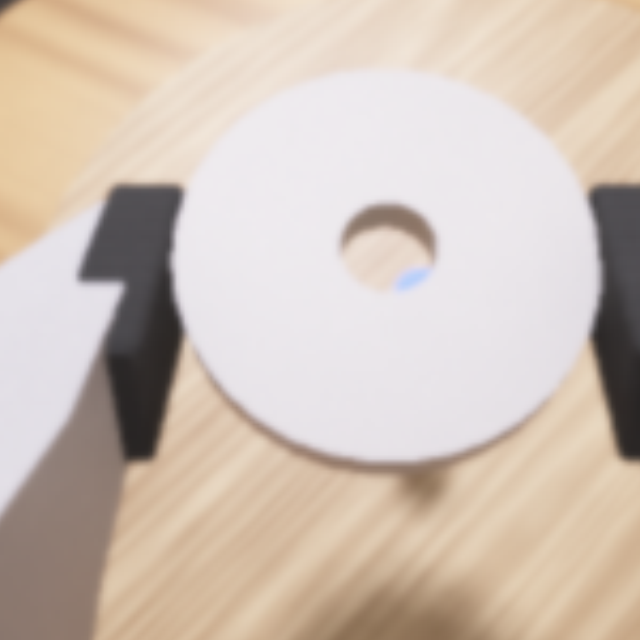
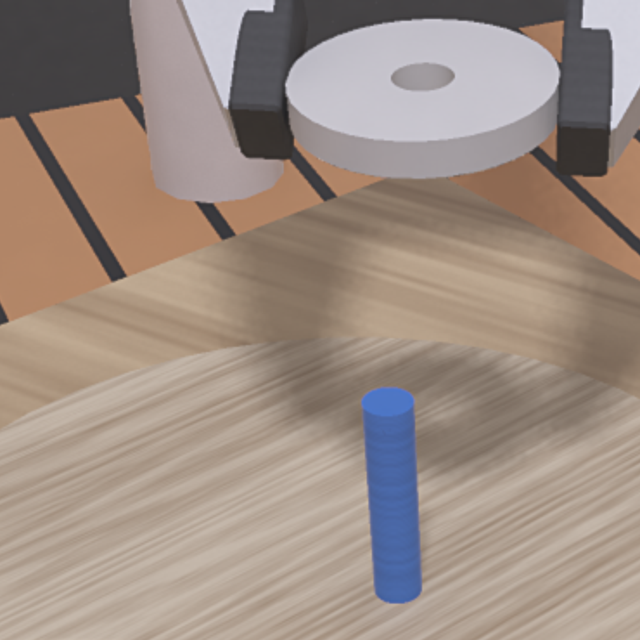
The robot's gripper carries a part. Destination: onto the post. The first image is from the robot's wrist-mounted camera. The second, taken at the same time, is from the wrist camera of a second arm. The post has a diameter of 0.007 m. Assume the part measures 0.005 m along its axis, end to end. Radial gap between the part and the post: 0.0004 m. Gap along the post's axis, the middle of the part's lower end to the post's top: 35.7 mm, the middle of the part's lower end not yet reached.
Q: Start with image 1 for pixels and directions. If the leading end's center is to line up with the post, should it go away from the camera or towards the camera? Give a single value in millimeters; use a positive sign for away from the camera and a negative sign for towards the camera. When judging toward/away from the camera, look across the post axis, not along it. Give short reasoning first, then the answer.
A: Image 1: leading end at x=385, y=271, post at x=423, y=295
Image 2: leading end at x=425, y=114, post at x=387, y=401
Let g be the gap along the axis, d the offset away from image 1's camera, and s the offset to the right in image 1
s ≈ -3.9 mm
In image 1 it looks 1.5 mm out along the axis: 0.34 g + 0.94 d + 0.04 s = 1.5
In image 2 it looks 35.2 mm out along the axis: 0.84 g - 0.53 d + 0.14 s = 35.2
Solving: g = 35.6 mm, d = -11.1 mm
Answer: 11.1
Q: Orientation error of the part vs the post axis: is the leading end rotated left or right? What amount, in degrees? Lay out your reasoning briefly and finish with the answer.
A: Leading end at x=385, y=271
10 mm back along its center line: x=392, y=218
If it were straight, that would be at x=388, y=223
The difference has a component of 3.1 px right
At about 13.36 px/mm, that's 3.1 / 13.36 = 0.2 mm
Its tail end leans asin(0.2 / 10) = 1° that way, so its leading end points left
Answer: Left, 1 degree
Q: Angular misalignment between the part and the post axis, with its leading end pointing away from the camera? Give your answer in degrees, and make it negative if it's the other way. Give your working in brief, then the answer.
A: If it were straight, the part would be seen about 21° from end-on
It's seen about 23° from end-on
Its tail end leans 23 - 21 = 2° away from the camera, so its leading end points towards the camera
Answer: -2
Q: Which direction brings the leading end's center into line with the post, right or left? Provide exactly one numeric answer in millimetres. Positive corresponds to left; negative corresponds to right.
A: -3.9
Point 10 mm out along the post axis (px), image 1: x=427, y=264
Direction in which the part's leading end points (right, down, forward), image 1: [-0.05, 0.48, 0.88]
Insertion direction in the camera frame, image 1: [-0.02, 0.44, 0.90]
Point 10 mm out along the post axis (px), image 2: x=384, y=336
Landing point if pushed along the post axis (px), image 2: x=433, y=360
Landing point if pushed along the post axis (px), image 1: x=379, y=384
